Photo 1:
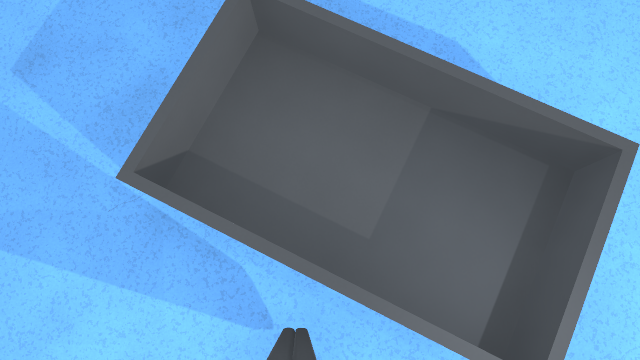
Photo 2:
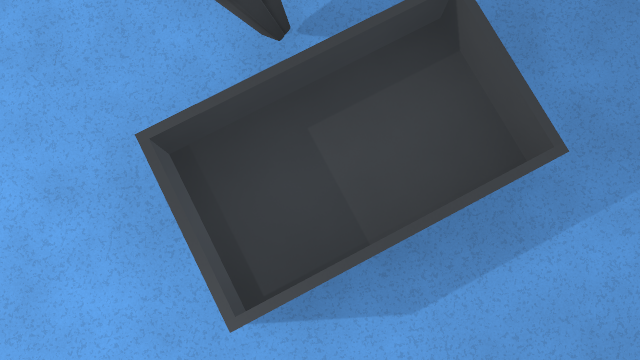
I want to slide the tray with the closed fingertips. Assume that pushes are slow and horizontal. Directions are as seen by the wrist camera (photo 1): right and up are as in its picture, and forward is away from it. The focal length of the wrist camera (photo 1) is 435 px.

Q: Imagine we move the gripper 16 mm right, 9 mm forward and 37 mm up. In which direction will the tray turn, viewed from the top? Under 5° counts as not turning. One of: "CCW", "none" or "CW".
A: none
